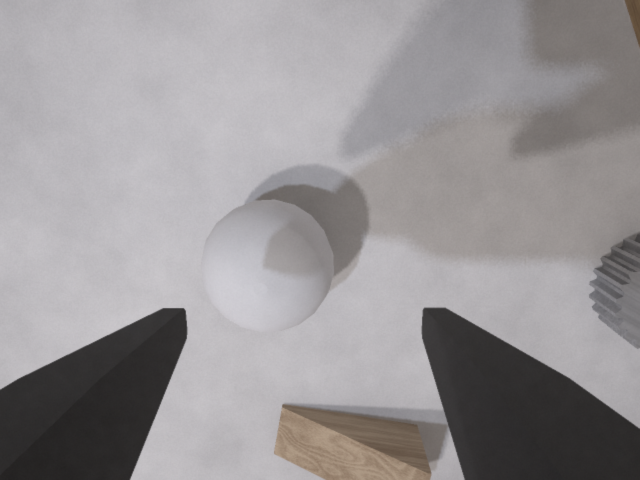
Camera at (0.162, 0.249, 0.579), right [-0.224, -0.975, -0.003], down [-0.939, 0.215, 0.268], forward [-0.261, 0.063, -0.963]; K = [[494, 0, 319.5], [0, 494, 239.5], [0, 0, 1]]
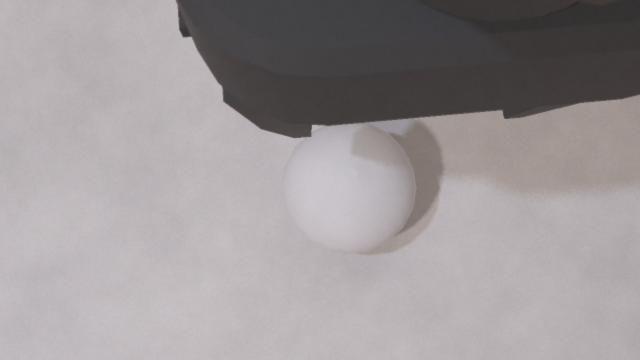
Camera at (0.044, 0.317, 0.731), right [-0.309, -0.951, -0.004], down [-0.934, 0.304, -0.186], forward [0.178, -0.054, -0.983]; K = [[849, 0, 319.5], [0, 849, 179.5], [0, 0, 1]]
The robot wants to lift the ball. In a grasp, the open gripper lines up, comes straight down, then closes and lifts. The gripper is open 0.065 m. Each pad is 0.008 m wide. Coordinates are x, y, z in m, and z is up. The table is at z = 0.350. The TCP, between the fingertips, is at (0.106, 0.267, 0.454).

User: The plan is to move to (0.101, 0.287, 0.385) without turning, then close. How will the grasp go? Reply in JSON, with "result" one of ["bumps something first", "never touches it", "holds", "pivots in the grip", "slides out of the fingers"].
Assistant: {"result": "holds"}

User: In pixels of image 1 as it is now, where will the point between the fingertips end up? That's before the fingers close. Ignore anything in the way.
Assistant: (266, 271)
